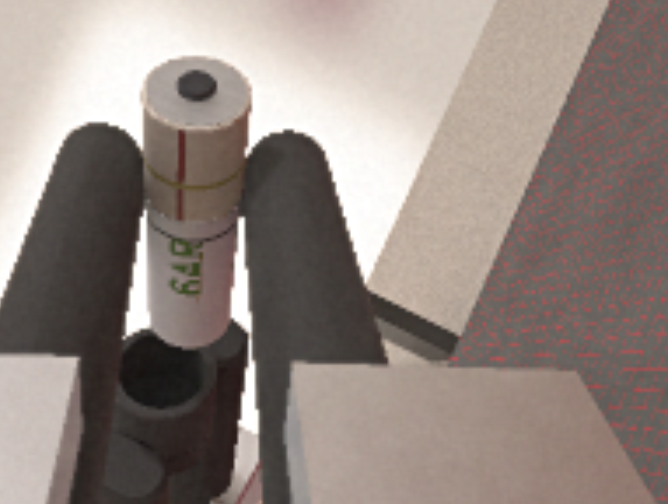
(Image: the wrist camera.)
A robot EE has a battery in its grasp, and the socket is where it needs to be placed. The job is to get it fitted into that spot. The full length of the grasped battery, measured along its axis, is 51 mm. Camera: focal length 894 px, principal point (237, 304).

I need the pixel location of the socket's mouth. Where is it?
(161, 369)

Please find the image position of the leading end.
(189, 314)

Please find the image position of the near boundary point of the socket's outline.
(161, 408)

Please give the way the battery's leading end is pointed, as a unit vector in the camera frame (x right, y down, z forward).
[-0.06, 0.58, 0.81]

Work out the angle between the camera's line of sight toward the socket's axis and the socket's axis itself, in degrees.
31

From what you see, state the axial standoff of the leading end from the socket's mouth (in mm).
10.4

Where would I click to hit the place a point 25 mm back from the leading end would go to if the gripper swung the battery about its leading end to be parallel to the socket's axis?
(192, 219)

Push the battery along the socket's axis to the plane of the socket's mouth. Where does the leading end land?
(188, 346)

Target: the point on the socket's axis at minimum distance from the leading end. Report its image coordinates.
(161, 337)

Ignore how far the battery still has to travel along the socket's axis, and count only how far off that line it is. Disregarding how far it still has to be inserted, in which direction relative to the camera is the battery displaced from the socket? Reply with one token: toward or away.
away

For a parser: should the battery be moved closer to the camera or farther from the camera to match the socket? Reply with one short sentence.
It should be moved closer to the camera.

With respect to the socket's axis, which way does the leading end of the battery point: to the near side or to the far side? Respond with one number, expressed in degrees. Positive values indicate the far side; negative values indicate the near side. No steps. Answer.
0

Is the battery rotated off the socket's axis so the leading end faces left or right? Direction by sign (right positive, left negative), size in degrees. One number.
0
